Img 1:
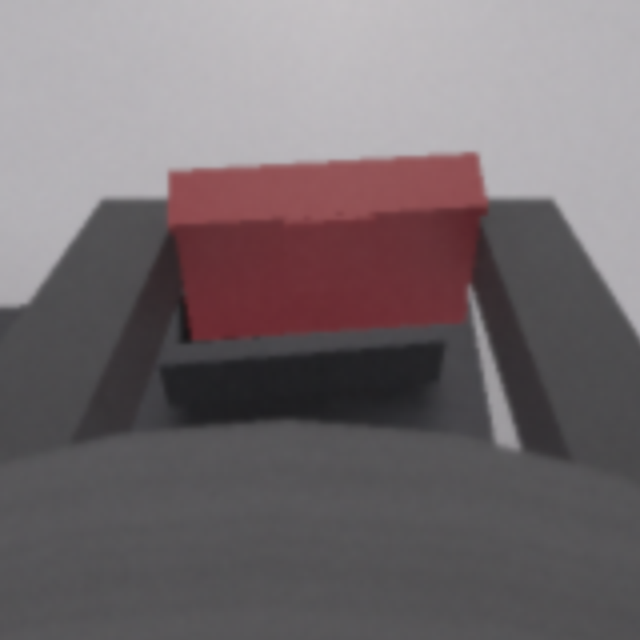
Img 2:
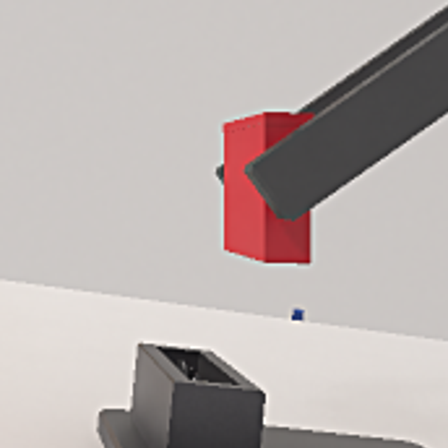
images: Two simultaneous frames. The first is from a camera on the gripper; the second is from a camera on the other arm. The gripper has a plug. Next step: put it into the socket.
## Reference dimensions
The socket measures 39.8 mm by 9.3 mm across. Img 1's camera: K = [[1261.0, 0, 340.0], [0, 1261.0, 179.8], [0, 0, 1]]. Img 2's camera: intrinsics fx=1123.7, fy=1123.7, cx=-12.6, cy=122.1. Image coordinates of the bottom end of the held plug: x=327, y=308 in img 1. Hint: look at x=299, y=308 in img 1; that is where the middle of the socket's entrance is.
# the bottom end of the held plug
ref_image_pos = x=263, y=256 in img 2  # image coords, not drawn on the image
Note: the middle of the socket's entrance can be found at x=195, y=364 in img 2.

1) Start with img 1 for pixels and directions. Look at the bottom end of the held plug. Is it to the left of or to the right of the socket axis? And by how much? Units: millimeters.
4.4 mm right
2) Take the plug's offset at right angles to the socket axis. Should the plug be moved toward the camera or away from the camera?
away from the camera
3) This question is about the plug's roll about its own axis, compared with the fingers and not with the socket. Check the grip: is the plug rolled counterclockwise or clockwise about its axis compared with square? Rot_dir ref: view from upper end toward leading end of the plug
counterclockwise
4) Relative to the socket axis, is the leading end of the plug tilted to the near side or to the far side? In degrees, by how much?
6° to the near side
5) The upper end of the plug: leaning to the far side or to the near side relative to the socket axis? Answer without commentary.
far side
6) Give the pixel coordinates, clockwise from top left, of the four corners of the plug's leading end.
x=192, y=292, x=457, y=275, x=465, y=323, x=193, y=342
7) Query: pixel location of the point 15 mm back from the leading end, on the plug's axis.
x=327, y=246
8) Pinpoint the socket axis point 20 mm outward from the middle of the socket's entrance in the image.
x=296, y=245
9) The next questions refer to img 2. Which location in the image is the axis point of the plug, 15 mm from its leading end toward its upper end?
x=263, y=181
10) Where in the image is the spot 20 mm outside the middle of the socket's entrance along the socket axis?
x=205, y=262
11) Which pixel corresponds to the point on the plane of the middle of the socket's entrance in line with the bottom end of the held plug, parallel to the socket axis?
x=253, y=368
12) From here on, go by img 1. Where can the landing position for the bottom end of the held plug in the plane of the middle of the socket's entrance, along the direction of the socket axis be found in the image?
x=327, y=374
